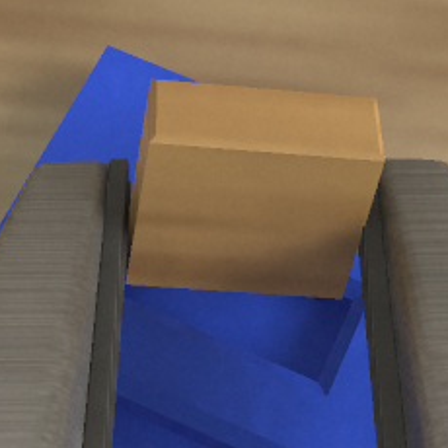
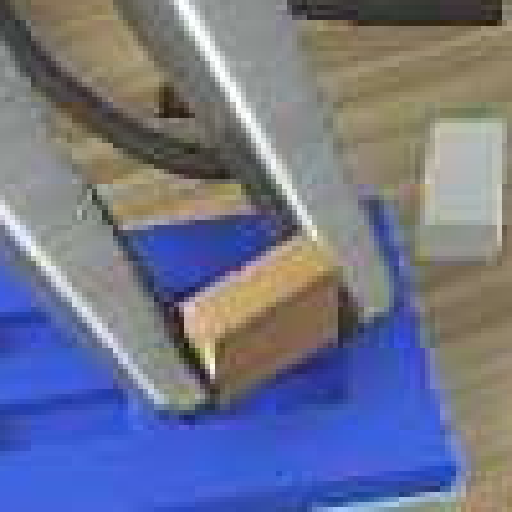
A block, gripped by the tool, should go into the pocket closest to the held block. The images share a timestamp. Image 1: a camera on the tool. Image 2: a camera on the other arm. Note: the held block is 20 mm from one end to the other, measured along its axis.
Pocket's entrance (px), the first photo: (233, 289)
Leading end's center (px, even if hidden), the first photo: (232, 262)
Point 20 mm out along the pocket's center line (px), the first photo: (240, 195)
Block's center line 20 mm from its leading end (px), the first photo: (266, 119)
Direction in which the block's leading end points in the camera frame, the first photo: [-0.16, 0.76, 0.63]
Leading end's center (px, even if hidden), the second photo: (263, 353)
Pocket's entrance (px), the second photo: (264, 382)
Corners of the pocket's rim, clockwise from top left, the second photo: (185, 370), (333, 349), (344, 395), (193, 416)
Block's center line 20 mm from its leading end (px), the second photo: (260, 285)
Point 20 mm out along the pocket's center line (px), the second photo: (257, 287)
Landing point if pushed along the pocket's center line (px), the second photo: (265, 382)
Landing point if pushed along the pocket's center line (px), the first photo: (231, 289)
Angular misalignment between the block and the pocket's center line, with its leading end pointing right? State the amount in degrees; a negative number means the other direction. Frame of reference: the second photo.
-1
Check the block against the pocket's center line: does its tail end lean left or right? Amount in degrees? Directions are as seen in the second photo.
Right, 1°
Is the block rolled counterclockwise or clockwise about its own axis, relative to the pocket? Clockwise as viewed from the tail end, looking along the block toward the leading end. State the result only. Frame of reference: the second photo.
Counterclockwise
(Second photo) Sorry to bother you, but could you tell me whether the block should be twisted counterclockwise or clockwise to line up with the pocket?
Clockwise
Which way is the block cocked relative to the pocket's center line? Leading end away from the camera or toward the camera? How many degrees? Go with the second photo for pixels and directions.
Away, 15°
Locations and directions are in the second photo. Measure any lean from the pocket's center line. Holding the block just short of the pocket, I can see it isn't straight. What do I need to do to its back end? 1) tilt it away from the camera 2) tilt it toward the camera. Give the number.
1
